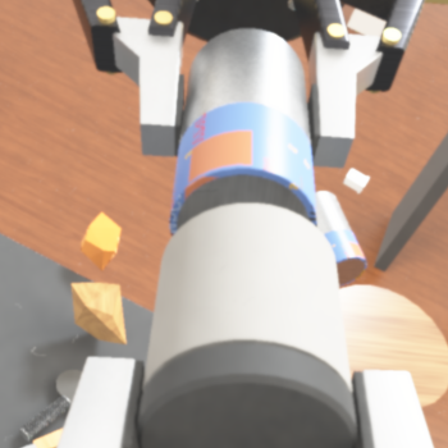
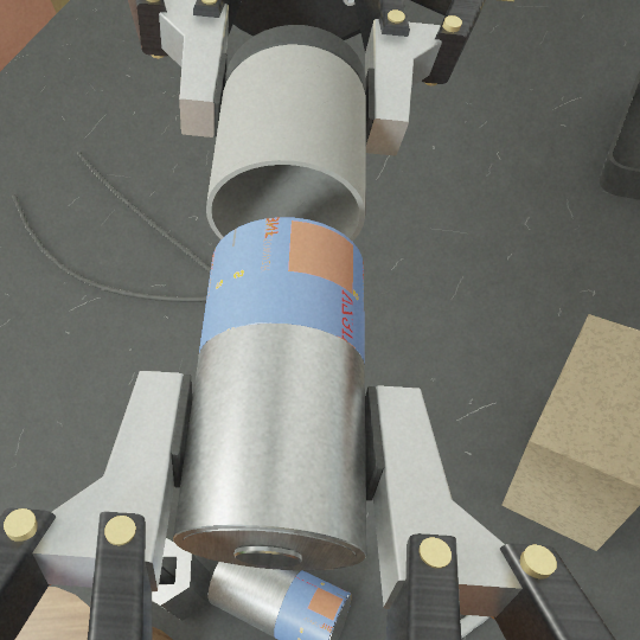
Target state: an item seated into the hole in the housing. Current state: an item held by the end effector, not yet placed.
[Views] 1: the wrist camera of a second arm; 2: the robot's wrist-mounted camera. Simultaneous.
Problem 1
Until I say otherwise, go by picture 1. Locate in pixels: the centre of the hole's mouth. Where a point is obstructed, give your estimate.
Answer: [248, 275]
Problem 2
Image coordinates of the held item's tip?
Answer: [242, 229]
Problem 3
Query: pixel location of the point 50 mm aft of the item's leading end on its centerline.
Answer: [245, 106]
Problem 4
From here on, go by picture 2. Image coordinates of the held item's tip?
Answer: [286, 267]
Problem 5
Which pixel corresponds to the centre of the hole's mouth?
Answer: [284, 217]
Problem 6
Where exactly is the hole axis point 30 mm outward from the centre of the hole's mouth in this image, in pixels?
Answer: [275, 331]
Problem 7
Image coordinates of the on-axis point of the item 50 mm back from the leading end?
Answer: [272, 489]
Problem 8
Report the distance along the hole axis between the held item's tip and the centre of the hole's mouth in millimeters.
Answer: 14 mm
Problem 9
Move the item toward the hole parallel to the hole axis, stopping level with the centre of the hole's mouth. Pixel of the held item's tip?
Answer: [290, 215]
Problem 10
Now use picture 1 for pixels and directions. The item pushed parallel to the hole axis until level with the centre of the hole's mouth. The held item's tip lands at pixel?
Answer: [242, 271]
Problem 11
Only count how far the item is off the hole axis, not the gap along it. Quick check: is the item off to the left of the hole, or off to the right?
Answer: It's off to the left.
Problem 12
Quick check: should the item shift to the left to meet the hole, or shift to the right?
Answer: It should shift to the right.
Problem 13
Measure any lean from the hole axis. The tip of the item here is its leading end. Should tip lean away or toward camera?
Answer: toward
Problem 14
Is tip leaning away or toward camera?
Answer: away
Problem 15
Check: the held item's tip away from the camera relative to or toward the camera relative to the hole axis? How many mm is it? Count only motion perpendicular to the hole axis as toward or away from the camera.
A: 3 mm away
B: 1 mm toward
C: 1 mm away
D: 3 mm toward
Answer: B
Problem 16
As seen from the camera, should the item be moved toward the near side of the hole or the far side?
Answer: far
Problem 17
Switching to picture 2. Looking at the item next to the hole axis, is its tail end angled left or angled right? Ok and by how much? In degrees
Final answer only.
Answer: 0°
